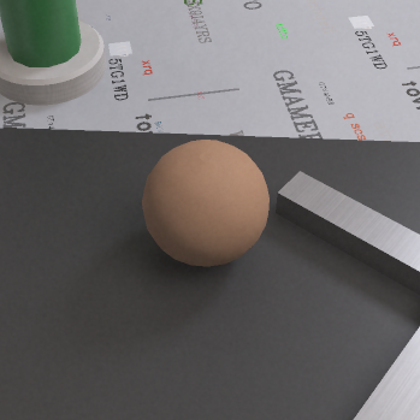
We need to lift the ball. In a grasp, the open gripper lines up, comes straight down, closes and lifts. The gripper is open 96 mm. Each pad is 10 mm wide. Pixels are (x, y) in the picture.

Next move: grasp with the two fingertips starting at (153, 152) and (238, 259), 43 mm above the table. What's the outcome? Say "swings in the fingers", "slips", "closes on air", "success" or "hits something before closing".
success
